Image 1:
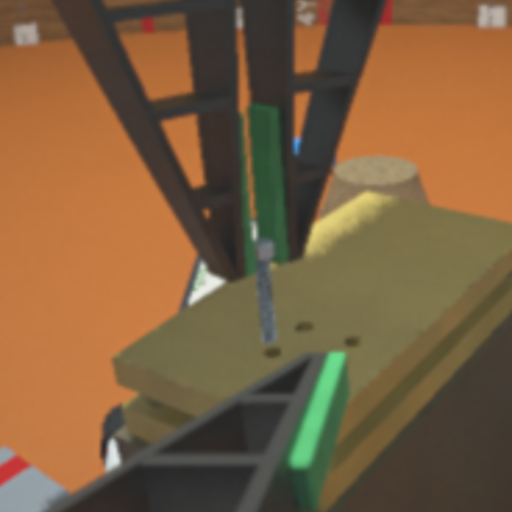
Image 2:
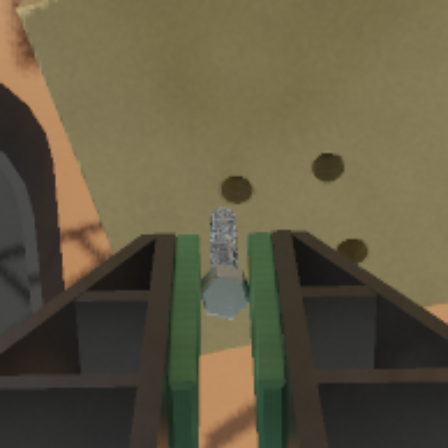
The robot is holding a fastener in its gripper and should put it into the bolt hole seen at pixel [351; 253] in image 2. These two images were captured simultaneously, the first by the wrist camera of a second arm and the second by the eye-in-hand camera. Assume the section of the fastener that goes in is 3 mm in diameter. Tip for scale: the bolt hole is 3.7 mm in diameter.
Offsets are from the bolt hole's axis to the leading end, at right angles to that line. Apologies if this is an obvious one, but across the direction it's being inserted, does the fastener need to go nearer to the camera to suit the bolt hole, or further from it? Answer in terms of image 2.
further
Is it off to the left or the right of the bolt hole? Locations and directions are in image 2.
left
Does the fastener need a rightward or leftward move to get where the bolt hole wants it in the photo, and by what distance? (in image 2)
Rightward, 15.2 mm
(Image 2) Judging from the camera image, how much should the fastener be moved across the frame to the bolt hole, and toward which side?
15.2 mm toward the right
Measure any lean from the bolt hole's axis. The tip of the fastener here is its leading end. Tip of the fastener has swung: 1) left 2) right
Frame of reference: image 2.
1
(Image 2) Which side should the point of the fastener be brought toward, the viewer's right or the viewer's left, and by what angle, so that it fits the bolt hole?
The viewer's right, 3°
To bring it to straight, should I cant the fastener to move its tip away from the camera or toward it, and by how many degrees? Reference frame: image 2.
Tip toward the camera, 5°
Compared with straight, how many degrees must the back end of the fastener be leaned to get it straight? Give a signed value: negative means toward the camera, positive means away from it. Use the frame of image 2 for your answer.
+5°
